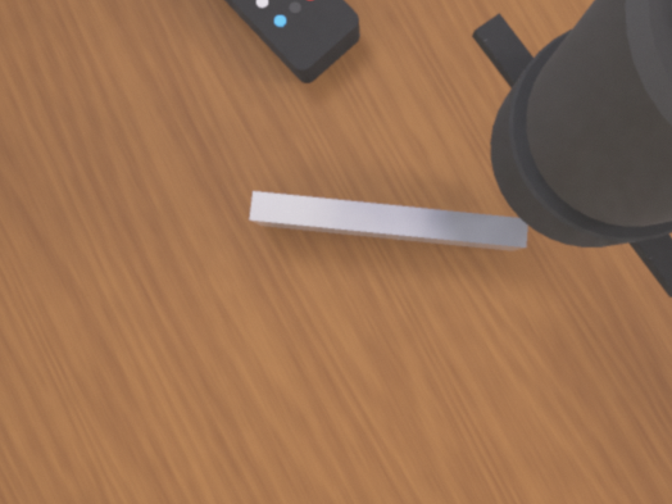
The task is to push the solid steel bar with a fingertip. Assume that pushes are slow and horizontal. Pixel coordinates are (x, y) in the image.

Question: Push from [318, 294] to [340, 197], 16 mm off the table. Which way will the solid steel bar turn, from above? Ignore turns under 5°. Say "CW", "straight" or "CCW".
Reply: CW
